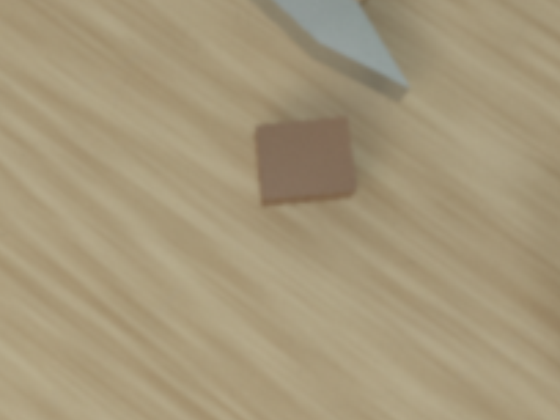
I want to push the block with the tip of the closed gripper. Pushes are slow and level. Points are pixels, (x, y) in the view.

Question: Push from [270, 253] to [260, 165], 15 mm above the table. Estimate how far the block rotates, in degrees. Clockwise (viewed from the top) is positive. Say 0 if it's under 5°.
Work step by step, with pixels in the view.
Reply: In the view, it goes mostly up.
The center of mass is at [303, 162].
The push's line passes left of the center of mass.
Pushing up, left of the center of mass, turns it clockwise.
Answer: 40
